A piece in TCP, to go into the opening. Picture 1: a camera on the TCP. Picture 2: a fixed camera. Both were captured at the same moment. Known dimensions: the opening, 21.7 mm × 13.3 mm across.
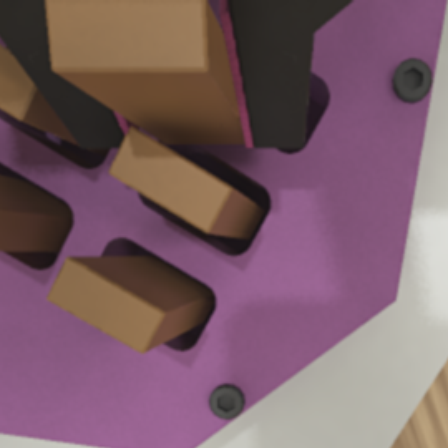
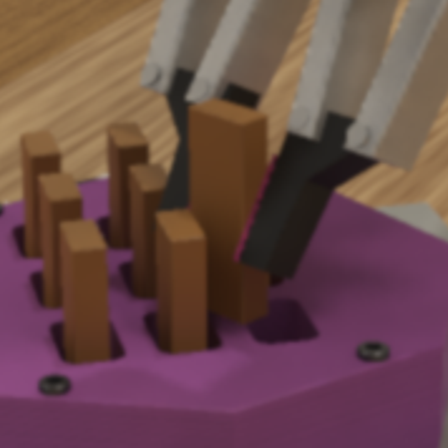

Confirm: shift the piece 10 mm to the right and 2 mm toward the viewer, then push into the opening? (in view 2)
Not yet. Turn the piece 31.0° clockwise, as seen from its upper end. Then make that move, and guide it straight in.
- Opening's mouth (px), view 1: [260, 89]
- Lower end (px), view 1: [210, 122]
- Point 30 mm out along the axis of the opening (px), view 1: [232, 23]
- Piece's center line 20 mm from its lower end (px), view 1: [182, 91]
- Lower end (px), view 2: [229, 310]
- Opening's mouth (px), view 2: [277, 320]
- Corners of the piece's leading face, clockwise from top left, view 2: [190, 304], [215, 294], [268, 315], [243, 326]
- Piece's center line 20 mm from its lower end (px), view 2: [228, 219]
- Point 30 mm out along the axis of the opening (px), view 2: [277, 182]
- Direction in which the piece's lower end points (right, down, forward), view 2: [0.09, 0.89, 0.44]
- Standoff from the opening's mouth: 1 mm
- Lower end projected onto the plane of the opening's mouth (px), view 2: [229, 316]
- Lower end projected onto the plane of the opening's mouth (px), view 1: [211, 124]
